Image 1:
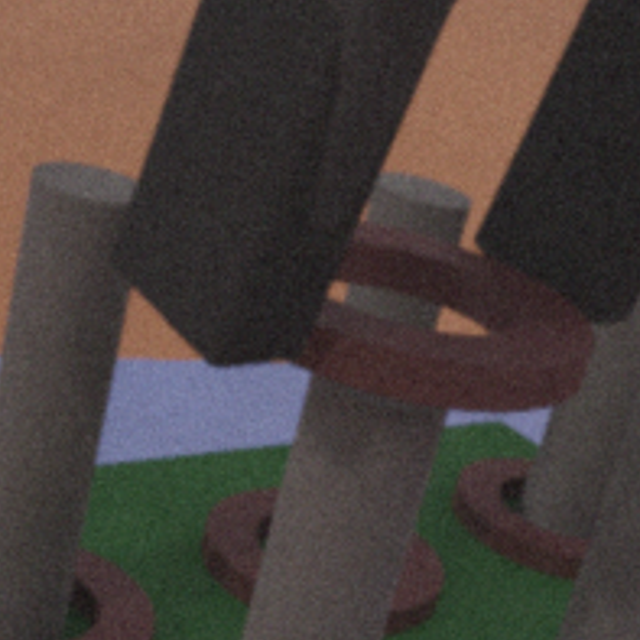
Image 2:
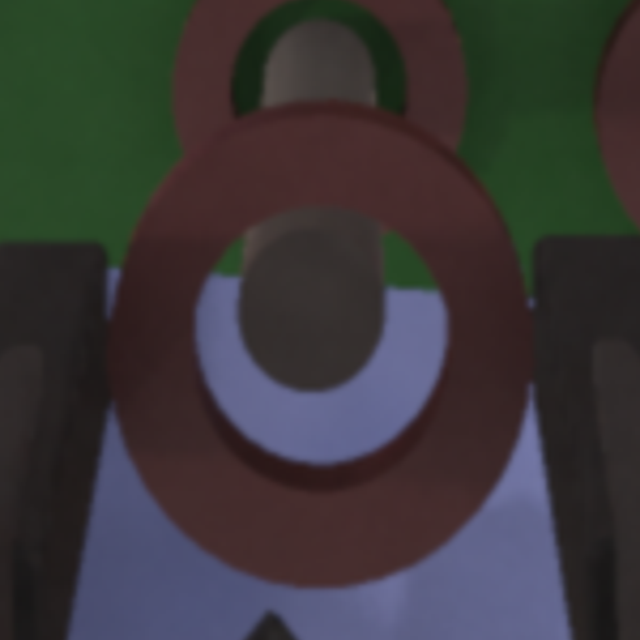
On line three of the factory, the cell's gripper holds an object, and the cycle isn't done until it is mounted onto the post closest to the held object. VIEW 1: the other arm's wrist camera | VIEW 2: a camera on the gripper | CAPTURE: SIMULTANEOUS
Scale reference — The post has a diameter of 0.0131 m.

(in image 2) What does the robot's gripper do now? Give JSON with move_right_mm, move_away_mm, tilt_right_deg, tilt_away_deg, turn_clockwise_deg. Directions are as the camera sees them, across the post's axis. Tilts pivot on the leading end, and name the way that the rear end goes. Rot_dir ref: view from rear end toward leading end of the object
{"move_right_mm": -0.9, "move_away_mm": 1.2, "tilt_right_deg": 0, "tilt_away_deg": 0, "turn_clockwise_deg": 0}

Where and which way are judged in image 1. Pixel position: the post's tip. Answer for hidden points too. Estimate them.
(382, 380)

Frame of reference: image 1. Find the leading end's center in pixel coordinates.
(394, 328)

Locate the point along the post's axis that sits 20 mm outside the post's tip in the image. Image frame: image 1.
(440, 171)

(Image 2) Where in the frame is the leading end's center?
(321, 322)

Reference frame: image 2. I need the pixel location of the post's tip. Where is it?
(311, 310)

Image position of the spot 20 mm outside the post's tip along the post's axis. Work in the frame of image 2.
(306, 438)

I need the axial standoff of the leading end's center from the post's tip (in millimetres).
4.6 mm

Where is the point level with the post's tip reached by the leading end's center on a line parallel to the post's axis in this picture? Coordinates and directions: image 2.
(322, 296)

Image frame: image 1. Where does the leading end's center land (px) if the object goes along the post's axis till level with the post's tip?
(381, 374)
